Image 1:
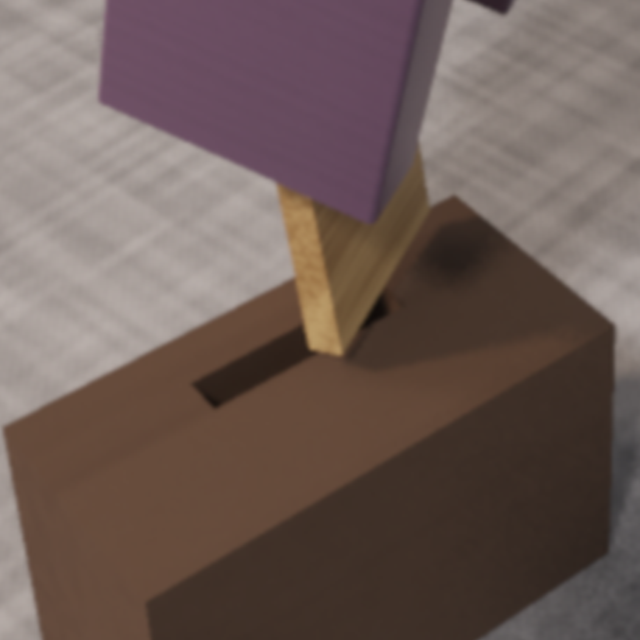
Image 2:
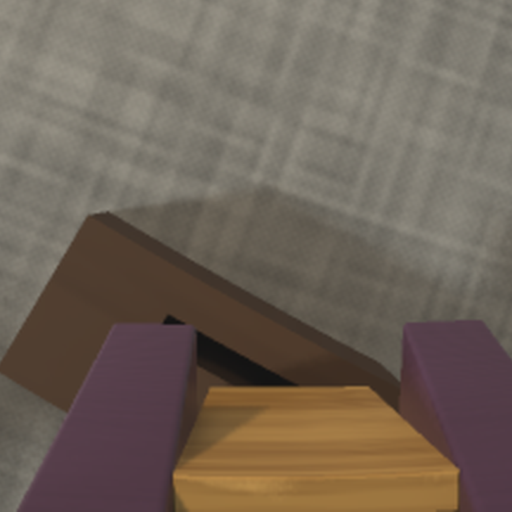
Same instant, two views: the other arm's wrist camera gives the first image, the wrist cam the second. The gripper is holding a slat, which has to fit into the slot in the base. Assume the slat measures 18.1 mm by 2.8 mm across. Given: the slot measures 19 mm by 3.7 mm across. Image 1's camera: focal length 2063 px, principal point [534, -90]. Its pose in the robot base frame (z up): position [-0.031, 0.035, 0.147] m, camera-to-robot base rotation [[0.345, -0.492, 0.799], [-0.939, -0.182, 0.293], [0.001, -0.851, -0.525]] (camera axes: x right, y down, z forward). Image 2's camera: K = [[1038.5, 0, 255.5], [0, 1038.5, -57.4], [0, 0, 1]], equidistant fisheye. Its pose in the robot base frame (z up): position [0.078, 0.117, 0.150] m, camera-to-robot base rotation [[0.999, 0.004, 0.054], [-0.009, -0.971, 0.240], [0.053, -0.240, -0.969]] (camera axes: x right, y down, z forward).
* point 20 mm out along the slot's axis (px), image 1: [285, 152]
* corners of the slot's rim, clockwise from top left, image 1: [190, 383], [381, 282], [406, 305], [214, 409]
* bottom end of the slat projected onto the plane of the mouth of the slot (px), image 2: [287, 395]
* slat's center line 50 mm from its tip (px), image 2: [312, 481]
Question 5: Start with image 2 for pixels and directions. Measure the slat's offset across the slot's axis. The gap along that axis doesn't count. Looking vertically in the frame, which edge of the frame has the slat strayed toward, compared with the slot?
The bottom edge
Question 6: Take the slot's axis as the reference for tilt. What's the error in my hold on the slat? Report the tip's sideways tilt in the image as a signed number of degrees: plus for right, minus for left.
3°
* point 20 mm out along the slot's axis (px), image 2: [236, 399]
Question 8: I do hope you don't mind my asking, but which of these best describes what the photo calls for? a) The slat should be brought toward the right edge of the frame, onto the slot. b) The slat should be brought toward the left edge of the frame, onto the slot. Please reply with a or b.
b
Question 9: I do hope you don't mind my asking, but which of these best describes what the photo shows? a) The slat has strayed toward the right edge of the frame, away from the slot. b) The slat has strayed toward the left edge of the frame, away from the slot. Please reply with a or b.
a
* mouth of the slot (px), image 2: [230, 366]
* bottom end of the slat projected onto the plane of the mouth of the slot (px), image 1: [374, 302]
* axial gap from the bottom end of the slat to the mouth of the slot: 2.7 mm
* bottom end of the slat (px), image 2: [289, 399]
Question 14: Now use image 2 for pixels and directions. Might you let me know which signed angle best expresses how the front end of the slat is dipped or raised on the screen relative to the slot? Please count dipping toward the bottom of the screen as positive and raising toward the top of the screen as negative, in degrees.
+5°
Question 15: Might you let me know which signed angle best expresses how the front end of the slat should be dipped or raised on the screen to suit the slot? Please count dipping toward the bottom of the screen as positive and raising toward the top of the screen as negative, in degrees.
-5°
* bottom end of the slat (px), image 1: [372, 278]
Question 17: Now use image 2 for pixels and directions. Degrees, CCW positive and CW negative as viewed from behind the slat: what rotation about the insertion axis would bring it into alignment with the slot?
-30°
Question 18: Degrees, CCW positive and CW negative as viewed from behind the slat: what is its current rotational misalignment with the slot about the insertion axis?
30°
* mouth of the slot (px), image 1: [300, 343]
